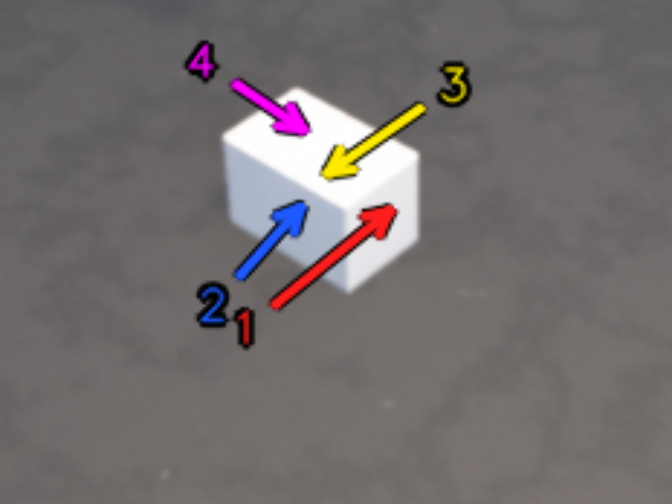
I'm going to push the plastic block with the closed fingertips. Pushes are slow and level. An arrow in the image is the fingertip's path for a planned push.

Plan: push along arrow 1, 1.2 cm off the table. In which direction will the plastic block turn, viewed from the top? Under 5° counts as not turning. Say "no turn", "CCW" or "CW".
CCW
